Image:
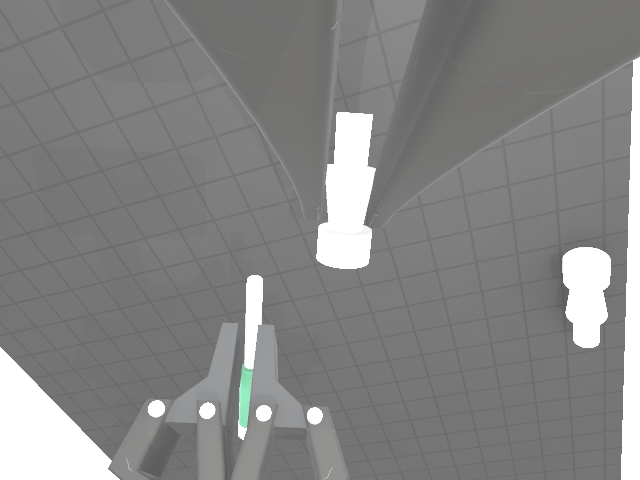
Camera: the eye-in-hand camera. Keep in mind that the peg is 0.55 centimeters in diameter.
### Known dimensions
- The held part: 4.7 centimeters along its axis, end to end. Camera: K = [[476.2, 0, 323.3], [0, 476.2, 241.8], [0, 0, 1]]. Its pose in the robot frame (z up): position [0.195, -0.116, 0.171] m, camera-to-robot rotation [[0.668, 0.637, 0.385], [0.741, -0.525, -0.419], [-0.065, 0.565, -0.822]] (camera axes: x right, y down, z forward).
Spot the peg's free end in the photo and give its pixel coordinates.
(255, 277)

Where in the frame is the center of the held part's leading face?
(342, 260)

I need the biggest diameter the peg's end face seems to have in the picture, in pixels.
12

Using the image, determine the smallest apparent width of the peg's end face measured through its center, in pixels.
5

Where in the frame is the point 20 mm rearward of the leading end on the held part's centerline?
(347, 200)

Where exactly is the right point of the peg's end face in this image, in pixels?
(261, 277)

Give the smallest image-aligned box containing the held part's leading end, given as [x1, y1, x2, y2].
[316, 252, 368, 269]

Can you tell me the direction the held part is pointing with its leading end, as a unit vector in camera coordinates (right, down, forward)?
[-0.07, 0.96, 0.28]

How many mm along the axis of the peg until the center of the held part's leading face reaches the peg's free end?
9.3 mm

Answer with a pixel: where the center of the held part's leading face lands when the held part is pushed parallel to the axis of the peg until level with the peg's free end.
(340, 286)

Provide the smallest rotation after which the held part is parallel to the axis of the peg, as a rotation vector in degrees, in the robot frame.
[2, 1, -1]

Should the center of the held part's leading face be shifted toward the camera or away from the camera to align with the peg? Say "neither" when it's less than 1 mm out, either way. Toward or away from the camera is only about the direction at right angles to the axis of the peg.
Away

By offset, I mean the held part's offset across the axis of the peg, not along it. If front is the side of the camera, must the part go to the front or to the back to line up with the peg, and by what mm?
To the back, 2.6 mm.

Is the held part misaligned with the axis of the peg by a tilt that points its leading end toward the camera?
Yes

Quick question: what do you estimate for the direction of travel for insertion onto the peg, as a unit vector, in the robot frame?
[0.67, -0.69, 0.28]
